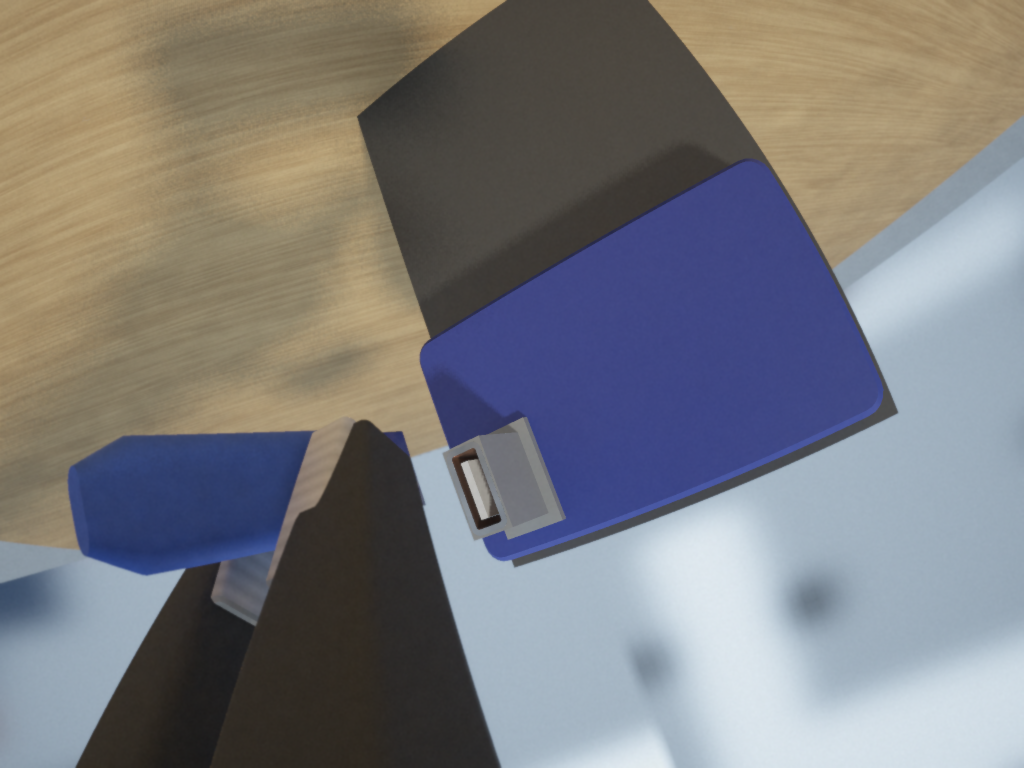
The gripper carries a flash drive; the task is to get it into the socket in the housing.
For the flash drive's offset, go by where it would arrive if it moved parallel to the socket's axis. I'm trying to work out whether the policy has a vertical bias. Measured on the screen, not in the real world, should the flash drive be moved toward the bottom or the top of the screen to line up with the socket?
Bottom
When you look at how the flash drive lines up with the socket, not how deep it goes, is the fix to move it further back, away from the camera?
No
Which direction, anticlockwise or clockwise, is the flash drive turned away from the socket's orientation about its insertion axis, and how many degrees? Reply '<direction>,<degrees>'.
clockwise,1.6
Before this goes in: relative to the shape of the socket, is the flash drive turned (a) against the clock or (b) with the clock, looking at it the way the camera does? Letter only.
b
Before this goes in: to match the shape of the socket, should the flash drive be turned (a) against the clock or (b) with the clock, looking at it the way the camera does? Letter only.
a
